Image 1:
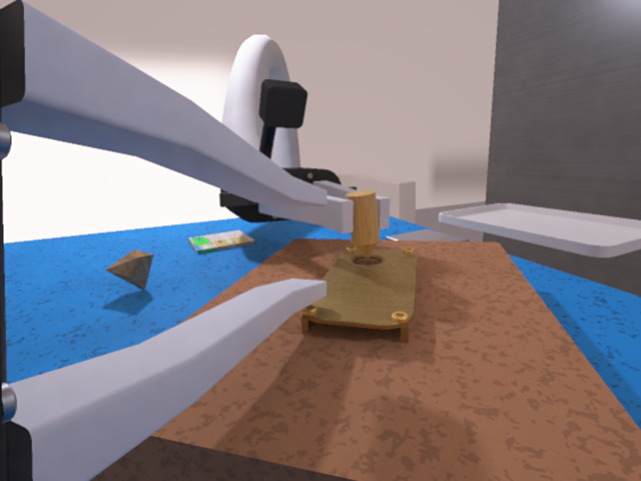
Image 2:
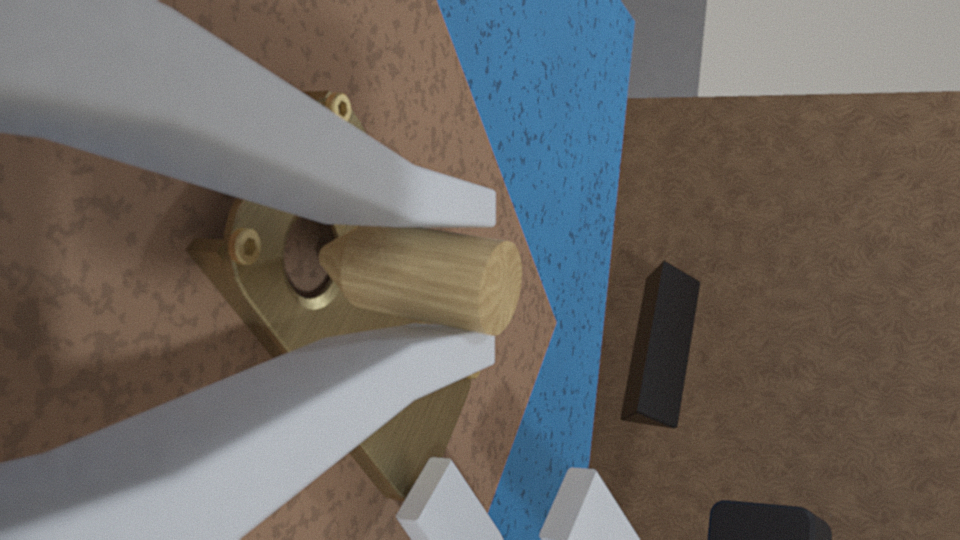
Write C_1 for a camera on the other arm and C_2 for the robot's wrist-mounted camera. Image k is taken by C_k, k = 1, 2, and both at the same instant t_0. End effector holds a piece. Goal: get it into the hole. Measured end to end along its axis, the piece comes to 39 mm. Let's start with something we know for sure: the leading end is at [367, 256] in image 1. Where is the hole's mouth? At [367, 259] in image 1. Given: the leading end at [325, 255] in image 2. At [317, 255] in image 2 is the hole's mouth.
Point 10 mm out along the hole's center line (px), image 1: [366, 243]
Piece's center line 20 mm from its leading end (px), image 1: [363, 225]
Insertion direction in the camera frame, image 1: [0.05, 0.97, 0.25]
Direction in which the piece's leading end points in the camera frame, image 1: [0.14, 0.95, 0.28]
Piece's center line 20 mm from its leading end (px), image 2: [409, 271]
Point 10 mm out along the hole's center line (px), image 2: [358, 258]
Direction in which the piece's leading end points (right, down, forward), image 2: [-0.88, -0.16, 0.44]
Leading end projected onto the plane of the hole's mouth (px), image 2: [317, 255]
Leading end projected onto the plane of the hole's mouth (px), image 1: [367, 259]

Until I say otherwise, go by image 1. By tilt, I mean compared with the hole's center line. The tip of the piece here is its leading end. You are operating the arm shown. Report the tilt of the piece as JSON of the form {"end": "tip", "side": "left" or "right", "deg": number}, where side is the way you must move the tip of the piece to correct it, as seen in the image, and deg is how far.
{"end": "tip", "side": "left", "deg": 4}

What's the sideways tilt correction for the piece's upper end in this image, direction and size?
Right, 4°

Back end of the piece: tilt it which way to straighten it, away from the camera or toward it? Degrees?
Away from the camera, 2°

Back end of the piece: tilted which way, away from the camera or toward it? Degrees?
Toward the camera, 2°

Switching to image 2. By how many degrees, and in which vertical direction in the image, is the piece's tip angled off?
5° up
